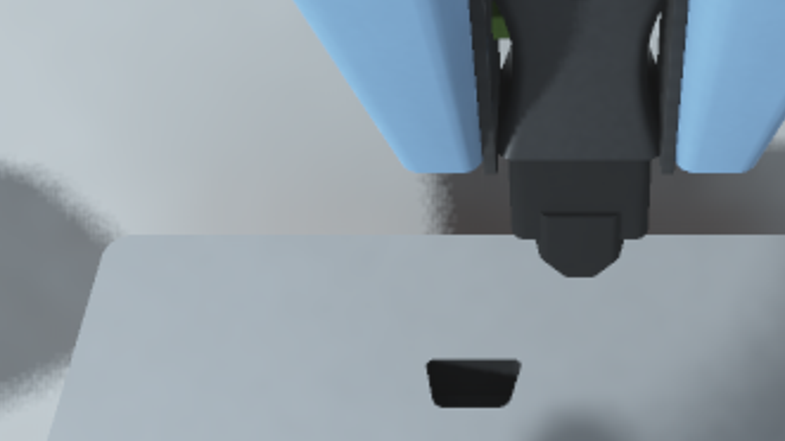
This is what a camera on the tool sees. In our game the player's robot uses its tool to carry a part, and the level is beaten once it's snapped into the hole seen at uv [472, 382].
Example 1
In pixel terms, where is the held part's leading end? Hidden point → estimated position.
[579, 267]
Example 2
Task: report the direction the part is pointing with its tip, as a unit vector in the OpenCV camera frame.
[0.00, 0.63, 0.77]
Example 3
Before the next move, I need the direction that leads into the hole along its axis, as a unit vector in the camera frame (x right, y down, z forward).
[0.00, 0.63, 0.77]
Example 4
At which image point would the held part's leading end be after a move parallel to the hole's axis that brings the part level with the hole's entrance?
[579, 348]
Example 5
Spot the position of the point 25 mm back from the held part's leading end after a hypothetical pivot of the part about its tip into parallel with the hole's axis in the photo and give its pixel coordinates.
[579, 13]
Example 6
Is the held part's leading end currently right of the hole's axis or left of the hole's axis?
right
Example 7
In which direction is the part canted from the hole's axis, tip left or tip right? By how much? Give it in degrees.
0°
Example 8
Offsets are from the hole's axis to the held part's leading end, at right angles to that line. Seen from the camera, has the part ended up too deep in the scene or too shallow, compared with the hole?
Too deep
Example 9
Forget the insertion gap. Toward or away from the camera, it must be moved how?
Toward the camera
